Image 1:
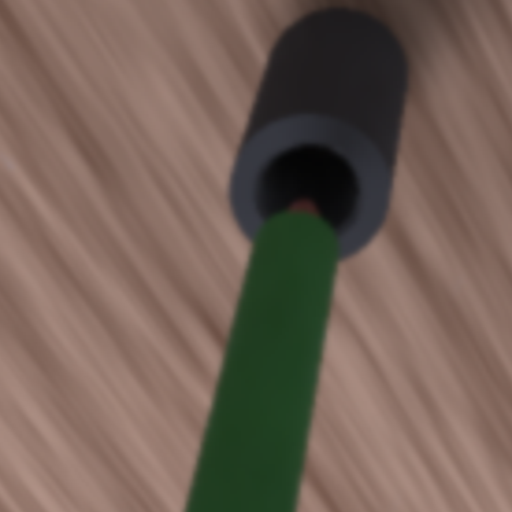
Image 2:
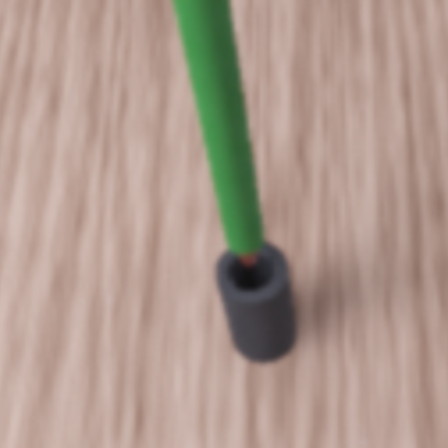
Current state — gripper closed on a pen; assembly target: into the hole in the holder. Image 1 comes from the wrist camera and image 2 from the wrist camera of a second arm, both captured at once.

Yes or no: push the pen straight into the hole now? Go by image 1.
Yes. It's lined up and straight, so slide it straight in.
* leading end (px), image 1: (306, 199)
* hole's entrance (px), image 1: (308, 193)
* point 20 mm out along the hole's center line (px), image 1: (287, 284)
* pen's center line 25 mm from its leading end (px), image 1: (281, 317)
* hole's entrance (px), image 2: (251, 270)
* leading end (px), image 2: (250, 266)
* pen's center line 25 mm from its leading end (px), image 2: (238, 201)
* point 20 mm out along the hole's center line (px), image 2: (241, 219)
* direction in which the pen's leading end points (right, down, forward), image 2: [0.02, 0.41, 0.91]
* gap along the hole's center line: 1 mm
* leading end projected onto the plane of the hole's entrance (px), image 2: (251, 270)
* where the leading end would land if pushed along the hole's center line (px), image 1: (307, 193)

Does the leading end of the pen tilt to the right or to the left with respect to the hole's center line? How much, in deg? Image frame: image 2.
1° left
